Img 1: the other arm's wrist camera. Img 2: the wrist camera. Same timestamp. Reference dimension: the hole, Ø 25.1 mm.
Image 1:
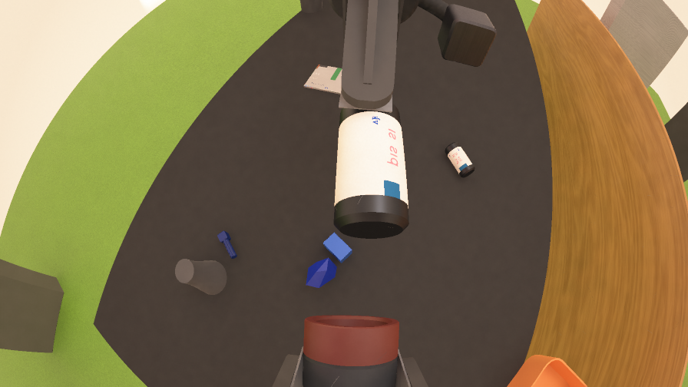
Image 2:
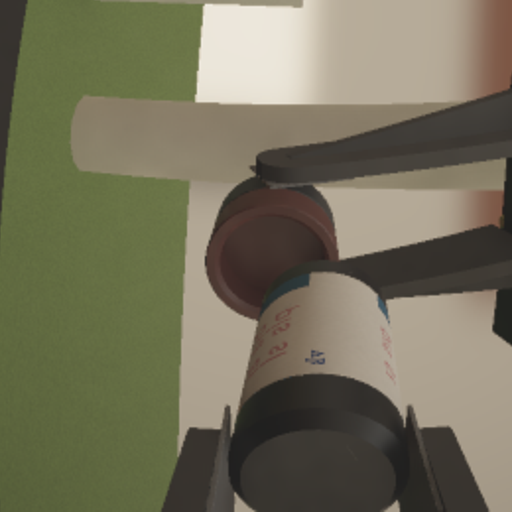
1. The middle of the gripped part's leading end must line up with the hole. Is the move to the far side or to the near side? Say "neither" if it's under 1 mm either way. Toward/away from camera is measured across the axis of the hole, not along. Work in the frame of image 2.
Far side

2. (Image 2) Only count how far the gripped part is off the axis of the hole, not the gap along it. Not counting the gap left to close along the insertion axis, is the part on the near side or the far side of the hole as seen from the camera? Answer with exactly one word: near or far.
near

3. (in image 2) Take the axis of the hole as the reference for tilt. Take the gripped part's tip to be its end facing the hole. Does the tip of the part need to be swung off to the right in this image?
No.

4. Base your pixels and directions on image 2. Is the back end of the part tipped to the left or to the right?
left

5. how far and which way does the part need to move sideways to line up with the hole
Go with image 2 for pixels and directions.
11.1 mm left

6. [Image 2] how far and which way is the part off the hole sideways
11.1 mm right

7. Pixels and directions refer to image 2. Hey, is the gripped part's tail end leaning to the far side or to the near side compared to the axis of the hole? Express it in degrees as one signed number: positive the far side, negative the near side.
0.0
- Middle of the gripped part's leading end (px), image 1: (371, 231)
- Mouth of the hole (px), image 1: (352, 320)
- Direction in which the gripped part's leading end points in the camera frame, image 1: [-0.04, 0.91, -0.41]
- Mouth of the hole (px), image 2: (272, 266)
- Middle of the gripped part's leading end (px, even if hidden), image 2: (324, 310)
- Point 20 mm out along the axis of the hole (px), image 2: (268, 307)
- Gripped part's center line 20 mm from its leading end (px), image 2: (322, 368)
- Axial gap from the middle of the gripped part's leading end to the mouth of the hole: 29.3 mm
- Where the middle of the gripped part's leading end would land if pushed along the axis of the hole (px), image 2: (319, 248)
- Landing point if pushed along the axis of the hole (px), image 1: (369, 325)

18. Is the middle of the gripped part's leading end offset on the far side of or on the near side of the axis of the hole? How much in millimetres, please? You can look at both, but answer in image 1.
Near side, 10.8 mm
